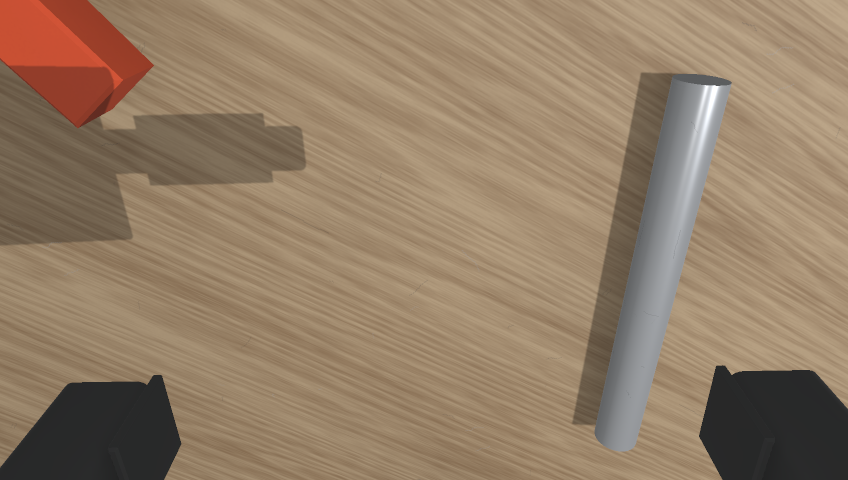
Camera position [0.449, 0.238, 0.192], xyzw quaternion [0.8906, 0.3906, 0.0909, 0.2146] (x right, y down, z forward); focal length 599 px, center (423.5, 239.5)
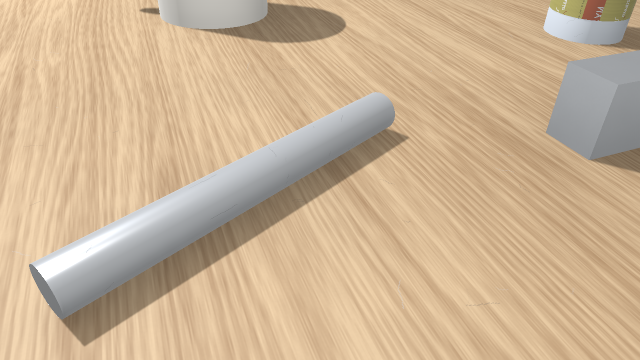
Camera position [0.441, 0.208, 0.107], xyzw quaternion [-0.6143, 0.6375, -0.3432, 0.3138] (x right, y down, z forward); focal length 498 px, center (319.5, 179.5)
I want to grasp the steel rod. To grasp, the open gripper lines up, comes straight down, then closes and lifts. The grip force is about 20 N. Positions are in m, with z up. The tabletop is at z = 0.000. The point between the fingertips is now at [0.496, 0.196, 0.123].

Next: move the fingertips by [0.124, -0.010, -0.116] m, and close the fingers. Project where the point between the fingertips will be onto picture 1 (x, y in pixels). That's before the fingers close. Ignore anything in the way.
[624, 391]

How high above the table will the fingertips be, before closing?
0.007 m

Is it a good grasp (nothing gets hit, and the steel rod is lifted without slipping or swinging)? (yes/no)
yes

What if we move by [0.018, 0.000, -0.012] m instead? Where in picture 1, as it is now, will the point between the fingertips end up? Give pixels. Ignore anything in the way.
[502, 412]

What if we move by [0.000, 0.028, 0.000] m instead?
[590, 299]

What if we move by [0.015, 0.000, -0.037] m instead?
[481, 322]

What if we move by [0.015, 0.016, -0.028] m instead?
[553, 304]

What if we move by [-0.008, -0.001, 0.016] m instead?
[390, 467]

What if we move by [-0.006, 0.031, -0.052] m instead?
[523, 135]

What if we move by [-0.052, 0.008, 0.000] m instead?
[191, 123]
